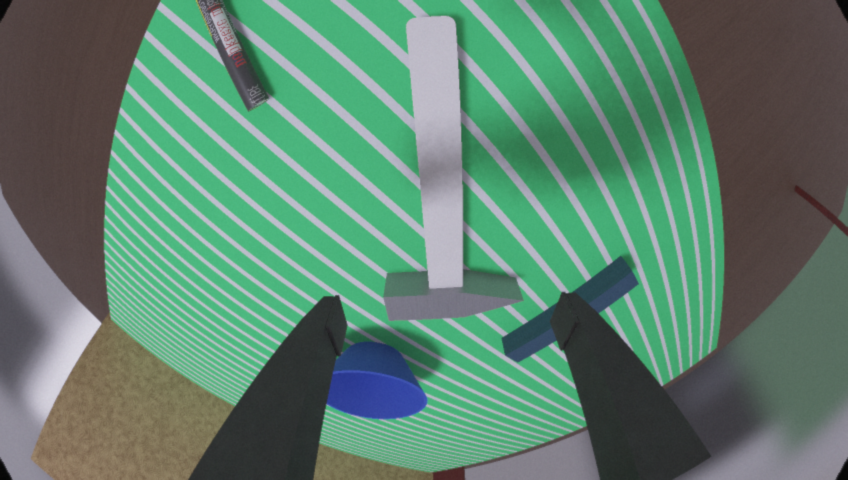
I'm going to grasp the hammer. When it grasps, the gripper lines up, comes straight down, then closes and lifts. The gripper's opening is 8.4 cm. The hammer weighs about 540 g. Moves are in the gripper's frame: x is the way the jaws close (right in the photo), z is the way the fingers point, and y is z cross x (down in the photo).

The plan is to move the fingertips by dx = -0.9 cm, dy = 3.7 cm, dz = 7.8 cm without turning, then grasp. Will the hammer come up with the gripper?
No

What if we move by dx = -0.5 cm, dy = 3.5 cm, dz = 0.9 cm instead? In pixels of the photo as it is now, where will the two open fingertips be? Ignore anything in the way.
[351, 342] and [521, 340]

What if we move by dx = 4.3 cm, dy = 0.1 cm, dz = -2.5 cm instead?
[461, 369] and [660, 342]

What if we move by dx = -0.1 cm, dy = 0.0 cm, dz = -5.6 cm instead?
[308, 449] and [598, 436]

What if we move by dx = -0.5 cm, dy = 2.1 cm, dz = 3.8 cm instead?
[357, 283] and [514, 281]

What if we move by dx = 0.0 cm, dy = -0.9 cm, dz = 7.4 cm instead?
[369, 202] and [515, 202]

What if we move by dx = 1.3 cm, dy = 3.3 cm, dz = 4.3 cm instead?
[392, 294] and [537, 291]

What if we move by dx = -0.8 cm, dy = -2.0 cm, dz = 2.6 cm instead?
[330, 230] and [529, 230]

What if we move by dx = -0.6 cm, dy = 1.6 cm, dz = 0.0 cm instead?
[337, 333] and [532, 331]
